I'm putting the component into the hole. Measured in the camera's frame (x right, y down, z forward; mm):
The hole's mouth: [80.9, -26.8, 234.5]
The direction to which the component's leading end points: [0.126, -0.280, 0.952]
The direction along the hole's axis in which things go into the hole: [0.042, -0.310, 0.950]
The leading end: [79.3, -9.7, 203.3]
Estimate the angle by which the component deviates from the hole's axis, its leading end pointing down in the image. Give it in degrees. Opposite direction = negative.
+2

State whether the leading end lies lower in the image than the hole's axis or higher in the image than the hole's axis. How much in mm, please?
lower, 6.5 mm

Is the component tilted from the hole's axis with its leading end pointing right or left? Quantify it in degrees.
right, 5°
